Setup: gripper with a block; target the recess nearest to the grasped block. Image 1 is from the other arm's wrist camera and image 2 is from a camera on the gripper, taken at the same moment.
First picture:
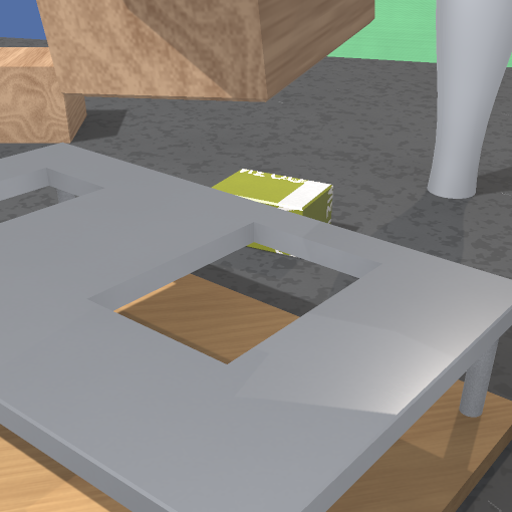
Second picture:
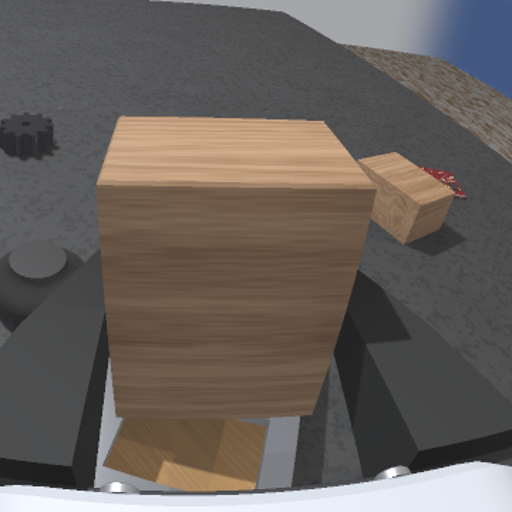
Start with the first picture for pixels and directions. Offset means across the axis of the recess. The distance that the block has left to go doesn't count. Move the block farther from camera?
No

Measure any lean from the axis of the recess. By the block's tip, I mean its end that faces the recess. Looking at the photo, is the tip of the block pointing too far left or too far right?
It's pointing too far right.

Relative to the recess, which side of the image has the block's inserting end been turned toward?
Right

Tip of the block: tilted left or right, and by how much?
Right by 6.7°

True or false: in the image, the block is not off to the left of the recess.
False

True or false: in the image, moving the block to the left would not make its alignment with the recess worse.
False

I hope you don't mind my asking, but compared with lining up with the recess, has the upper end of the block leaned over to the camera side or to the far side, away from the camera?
Camera side
